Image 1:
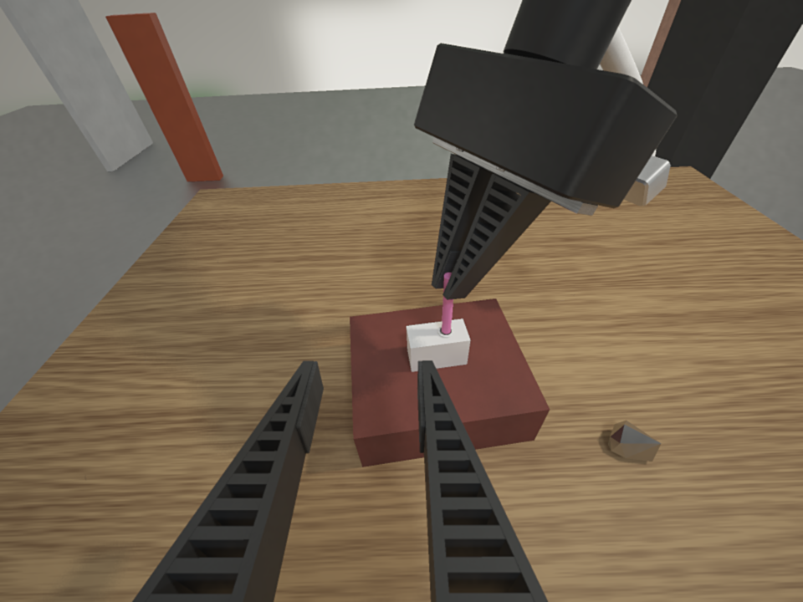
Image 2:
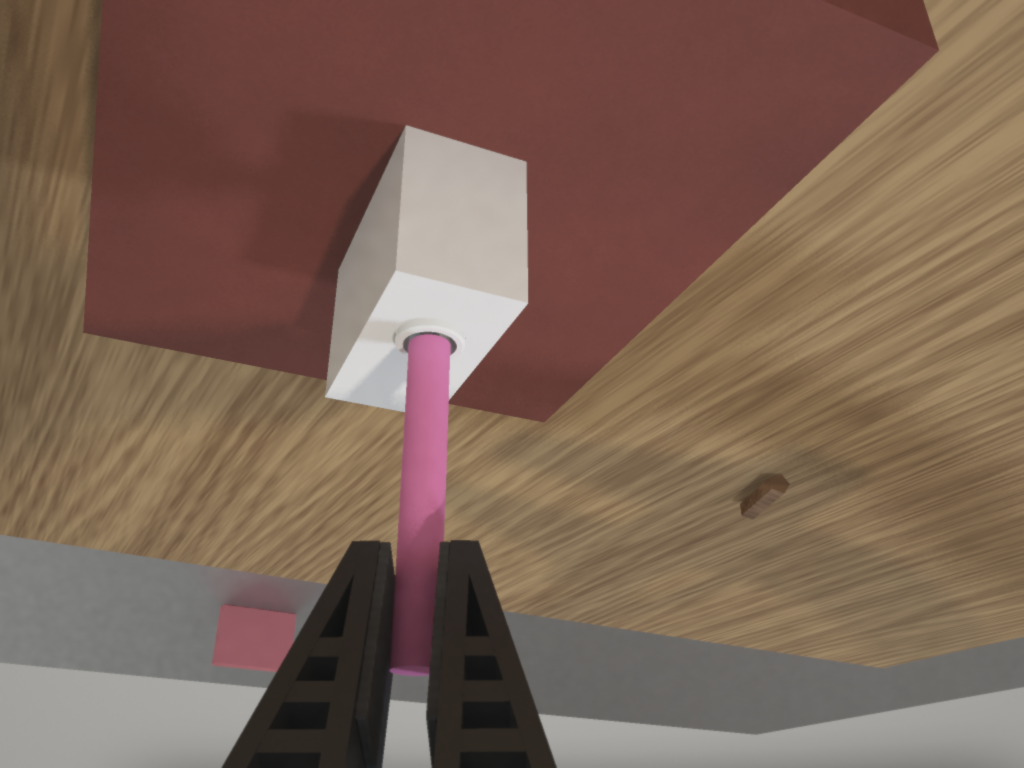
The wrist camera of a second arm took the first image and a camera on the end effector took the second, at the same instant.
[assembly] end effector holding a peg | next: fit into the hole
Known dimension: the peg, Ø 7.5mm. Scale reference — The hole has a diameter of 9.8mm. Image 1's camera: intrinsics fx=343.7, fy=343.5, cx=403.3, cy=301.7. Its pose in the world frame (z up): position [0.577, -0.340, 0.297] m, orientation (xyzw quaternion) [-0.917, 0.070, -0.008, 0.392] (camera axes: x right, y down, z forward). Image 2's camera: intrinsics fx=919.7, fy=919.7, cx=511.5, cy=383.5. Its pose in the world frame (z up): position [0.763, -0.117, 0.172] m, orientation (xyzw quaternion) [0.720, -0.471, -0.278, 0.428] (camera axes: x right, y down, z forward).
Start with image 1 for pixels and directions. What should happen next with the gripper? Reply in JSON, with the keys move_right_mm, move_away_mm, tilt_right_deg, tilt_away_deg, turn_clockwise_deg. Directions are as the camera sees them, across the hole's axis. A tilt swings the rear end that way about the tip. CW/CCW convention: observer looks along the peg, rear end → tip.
{"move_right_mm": -0.4, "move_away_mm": -0.3, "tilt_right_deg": 0, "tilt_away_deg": 0, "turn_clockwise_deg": 0}
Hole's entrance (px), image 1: [445, 330]
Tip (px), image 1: [446, 330]
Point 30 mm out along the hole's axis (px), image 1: [447, 304]
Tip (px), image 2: [429, 345]
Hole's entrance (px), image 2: [429, 345]
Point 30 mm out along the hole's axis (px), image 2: [422, 502]
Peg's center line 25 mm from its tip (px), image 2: [423, 474]
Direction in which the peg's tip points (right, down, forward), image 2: [0.00, -0.88, 0.48]
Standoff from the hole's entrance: 0.2 mm
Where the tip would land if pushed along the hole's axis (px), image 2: [429, 344]
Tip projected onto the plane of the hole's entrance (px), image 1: [446, 330]
